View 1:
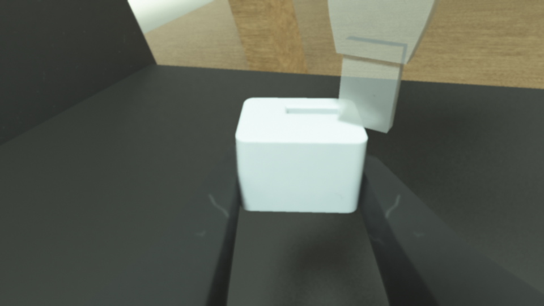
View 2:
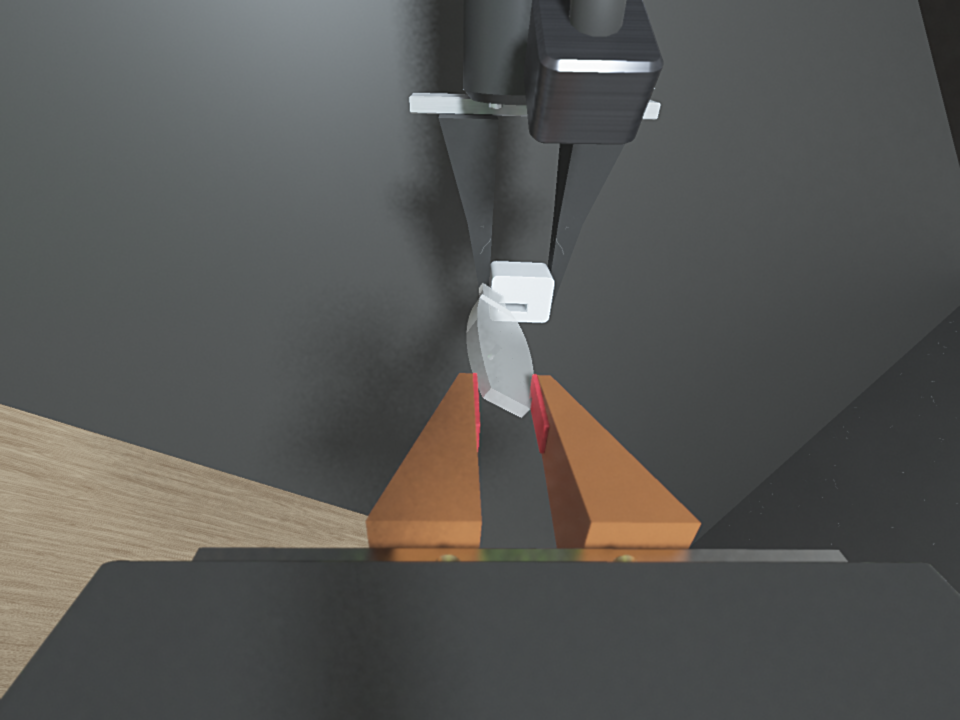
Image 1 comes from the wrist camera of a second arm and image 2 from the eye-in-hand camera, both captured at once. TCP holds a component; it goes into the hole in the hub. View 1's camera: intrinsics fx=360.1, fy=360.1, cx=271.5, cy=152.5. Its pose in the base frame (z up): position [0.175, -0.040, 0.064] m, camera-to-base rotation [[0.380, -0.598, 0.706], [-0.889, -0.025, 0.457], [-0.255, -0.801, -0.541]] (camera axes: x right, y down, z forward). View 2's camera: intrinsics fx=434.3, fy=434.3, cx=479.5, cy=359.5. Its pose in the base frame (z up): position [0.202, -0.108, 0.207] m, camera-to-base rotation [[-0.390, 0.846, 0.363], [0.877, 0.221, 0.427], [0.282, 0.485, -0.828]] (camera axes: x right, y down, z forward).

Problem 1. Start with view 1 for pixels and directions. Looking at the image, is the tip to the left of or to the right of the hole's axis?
Right
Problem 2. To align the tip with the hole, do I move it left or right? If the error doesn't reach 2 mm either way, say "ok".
Left
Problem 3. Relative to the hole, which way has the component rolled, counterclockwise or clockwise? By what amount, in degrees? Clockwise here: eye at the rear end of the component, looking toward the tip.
30.6° clockwise
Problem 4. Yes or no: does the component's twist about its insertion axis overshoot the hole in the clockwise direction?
Yes
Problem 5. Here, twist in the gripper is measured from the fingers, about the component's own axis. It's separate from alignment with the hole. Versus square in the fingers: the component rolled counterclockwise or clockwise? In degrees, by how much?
30.6° clockwise
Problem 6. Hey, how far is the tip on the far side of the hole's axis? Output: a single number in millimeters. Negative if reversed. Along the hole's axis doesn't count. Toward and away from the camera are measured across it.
-6
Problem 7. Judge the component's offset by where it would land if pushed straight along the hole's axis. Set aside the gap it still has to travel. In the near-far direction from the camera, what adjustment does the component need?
Move it farther from the camera.
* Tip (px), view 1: x=363, y=124
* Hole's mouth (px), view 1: x=313, y=109
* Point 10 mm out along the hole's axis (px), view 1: x=315, y=72
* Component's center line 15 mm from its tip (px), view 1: x=372, y=62
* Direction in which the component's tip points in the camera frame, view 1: [0.01, 0.85, 0.53]
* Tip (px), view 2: x=491, y=291
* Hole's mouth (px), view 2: x=513, y=308
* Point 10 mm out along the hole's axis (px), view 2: x=515, y=317
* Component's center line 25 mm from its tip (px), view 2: x=494, y=314
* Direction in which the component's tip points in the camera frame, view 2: [-0.03, -0.54, 0.84]
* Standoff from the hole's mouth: 0 mm
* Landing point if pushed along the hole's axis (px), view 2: x=491, y=291
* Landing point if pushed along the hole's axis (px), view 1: x=363, y=124
